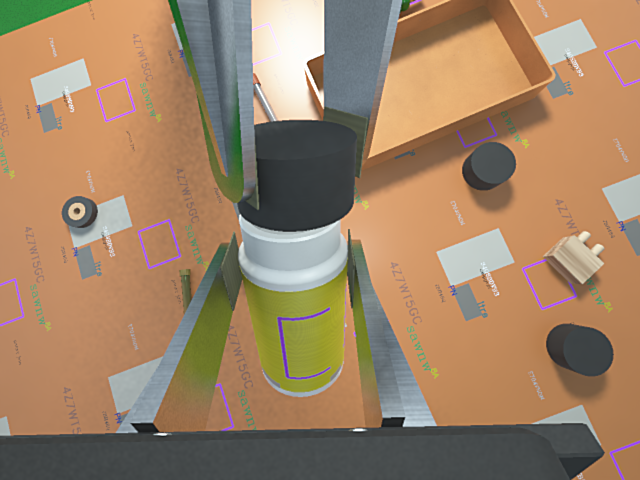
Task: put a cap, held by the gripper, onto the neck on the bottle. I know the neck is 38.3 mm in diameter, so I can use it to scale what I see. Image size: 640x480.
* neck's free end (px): (290, 211)
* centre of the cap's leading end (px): (296, 200)
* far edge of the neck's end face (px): (288, 190)
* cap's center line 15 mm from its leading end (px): (293, 161)
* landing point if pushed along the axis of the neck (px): (297, 211)
